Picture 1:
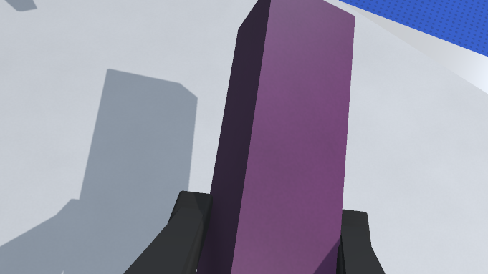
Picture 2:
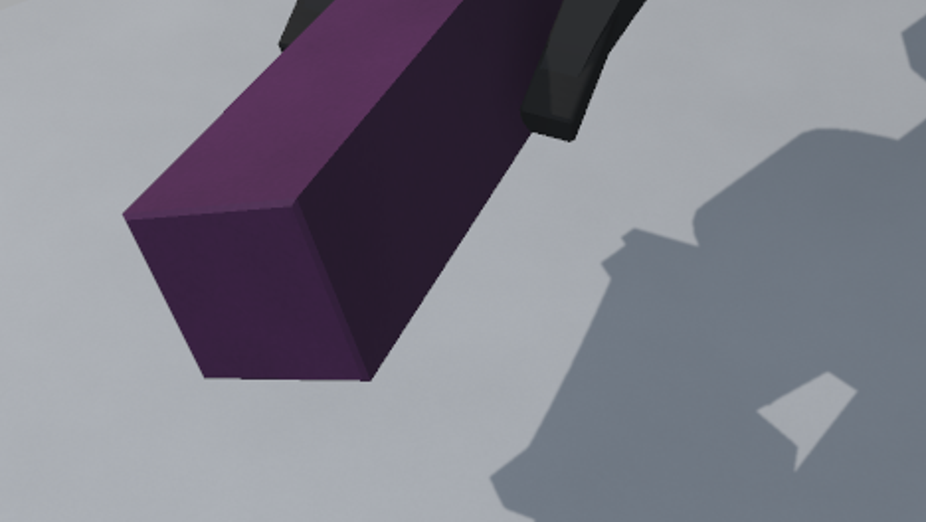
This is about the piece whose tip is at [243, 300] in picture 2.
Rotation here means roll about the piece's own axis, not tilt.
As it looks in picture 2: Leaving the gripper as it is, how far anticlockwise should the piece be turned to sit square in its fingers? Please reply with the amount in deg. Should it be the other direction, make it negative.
-23.6
